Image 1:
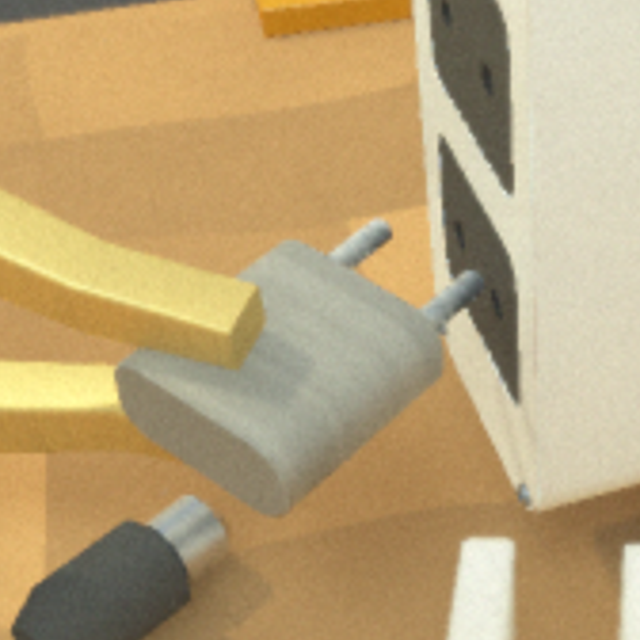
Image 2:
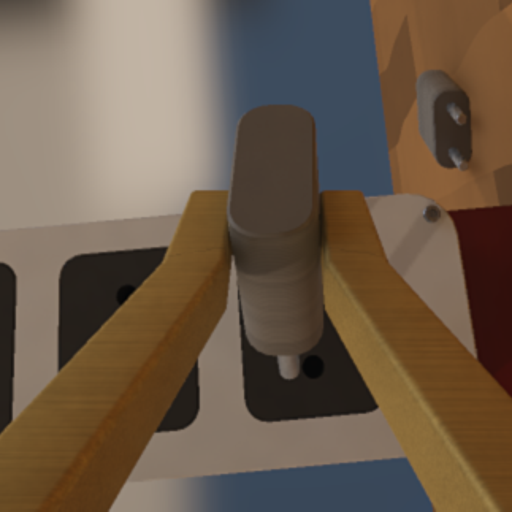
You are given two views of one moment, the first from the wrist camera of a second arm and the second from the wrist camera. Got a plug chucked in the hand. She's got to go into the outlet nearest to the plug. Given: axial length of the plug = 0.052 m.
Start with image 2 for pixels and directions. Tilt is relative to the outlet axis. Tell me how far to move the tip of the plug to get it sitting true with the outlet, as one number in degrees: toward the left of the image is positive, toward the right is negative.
2.8°
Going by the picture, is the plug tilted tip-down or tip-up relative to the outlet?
tip-down
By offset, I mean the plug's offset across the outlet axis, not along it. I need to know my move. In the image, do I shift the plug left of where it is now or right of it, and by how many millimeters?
Right of it, 4.1 mm
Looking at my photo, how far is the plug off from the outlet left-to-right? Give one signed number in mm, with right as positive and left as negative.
-4.1 mm
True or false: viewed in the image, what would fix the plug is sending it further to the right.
True
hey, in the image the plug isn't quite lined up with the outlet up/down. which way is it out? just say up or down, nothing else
down
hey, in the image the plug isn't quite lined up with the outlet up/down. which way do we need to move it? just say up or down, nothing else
up
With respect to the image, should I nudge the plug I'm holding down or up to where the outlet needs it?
up
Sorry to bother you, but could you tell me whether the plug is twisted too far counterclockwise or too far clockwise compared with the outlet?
Clockwise
